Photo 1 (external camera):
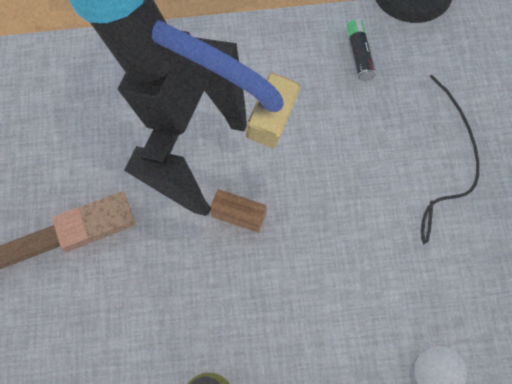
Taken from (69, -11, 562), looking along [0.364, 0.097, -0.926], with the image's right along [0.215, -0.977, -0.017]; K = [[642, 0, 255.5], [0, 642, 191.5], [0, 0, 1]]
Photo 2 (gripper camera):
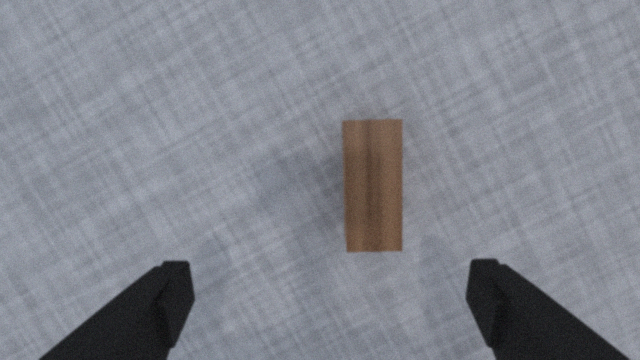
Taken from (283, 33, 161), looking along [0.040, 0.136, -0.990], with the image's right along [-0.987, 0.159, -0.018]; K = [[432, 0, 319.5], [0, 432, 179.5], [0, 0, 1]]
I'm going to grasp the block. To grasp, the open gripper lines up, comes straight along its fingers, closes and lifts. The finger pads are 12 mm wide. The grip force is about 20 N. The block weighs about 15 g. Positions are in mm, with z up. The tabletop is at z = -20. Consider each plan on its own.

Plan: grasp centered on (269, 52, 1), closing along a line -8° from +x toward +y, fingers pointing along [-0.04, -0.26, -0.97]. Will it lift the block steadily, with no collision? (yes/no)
yes

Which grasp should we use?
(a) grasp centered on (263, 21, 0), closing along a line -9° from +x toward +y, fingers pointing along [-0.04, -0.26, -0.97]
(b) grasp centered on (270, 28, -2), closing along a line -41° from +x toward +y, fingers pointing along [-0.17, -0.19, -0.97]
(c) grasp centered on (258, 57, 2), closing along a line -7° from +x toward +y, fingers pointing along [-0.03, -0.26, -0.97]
(c)

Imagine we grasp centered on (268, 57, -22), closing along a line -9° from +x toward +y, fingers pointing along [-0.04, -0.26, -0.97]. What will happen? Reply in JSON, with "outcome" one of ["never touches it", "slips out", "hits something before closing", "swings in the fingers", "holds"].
{"outcome": "hits something before closing"}
